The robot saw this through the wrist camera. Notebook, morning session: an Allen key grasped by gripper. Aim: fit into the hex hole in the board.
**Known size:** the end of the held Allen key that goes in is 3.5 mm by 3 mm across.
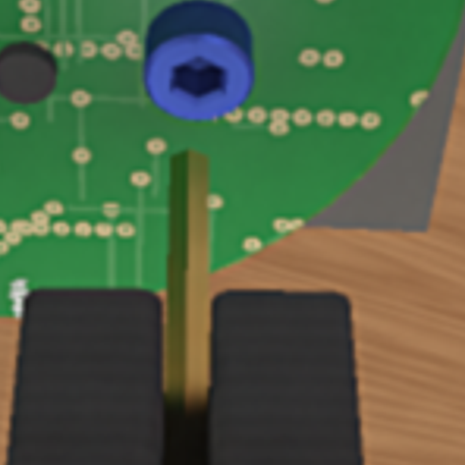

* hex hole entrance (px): [198, 81]

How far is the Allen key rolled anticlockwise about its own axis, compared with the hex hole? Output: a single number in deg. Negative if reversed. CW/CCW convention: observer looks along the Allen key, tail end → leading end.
2

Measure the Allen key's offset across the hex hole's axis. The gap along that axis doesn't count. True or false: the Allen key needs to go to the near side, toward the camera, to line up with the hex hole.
True

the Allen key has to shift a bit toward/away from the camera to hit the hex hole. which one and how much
toward, 2.7 mm
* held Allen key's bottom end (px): [189, 161]
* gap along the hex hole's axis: 6.6 mm

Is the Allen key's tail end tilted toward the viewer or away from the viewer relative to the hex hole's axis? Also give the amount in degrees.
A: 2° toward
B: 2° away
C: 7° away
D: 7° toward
C

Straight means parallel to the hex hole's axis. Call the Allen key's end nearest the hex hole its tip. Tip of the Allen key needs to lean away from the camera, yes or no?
Yes
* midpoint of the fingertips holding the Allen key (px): [185, 389]
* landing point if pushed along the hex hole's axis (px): [189, 107]
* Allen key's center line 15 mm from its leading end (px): [187, 320]
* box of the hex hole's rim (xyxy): [175, 61, 222, 100]

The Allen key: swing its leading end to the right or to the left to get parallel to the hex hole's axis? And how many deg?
0°
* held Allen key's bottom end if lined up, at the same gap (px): [198, 135]
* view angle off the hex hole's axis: 39°

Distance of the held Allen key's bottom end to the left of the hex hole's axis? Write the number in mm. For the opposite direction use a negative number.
0.7
